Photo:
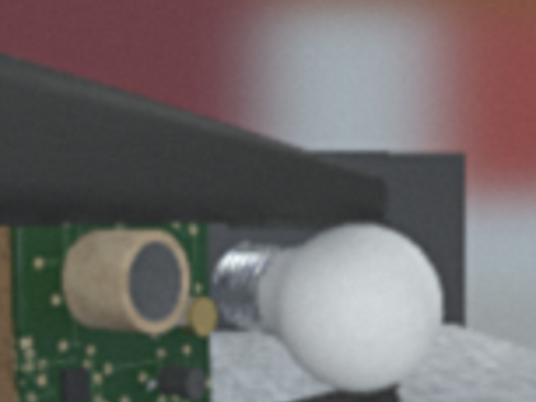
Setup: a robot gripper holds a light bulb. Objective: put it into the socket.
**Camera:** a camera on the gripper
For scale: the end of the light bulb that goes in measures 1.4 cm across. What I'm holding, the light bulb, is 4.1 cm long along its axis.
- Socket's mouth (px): (155, 281)
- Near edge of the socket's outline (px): (127, 280)
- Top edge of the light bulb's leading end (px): (248, 244)
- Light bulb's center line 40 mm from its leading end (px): (413, 318)
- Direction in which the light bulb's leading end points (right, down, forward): [-0.75, -0.08, 0.65]
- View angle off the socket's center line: 46.9°
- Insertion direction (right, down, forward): [-0.93, 0.00, 0.38]
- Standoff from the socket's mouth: 20 mm
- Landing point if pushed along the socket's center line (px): (155, 281)
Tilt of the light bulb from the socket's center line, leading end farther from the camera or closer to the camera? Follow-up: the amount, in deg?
Farther, 18.7°
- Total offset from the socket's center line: 0 mm
